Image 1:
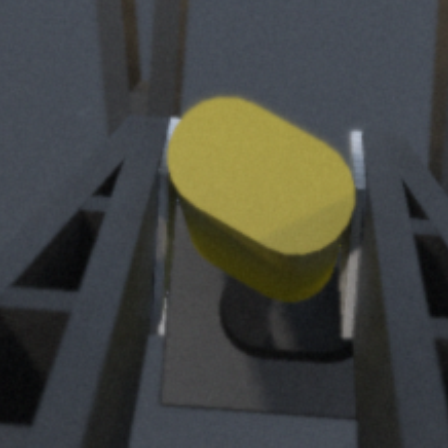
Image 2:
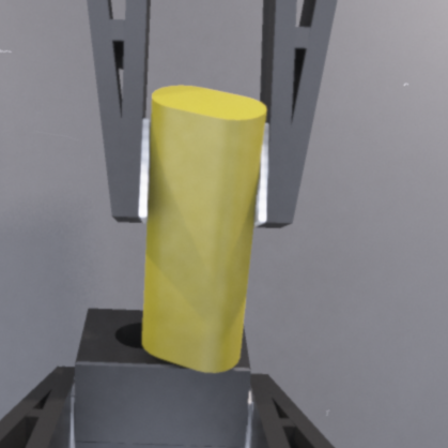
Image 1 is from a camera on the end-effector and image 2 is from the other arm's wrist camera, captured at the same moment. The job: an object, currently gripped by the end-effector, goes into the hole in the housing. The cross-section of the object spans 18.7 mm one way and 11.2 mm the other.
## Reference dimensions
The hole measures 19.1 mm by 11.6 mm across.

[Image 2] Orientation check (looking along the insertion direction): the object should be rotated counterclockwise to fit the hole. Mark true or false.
True

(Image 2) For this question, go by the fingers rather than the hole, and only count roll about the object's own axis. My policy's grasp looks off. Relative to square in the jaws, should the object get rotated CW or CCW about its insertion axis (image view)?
CCW

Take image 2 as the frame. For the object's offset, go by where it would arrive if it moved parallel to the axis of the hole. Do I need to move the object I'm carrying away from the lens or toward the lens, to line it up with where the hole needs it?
I need to move it away from the lens.

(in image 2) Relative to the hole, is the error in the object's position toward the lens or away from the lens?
Toward the lens

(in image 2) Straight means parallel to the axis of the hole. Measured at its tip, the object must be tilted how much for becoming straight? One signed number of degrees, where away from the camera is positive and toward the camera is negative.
-9°

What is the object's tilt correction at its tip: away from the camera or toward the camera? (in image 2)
The tip needs 9° toward the camera.

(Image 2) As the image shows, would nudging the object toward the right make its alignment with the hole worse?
Yes

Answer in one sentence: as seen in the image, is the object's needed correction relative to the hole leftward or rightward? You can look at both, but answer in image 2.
Its needed correction is leftward.

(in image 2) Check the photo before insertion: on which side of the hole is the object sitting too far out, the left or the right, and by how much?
The right, 5.0 mm
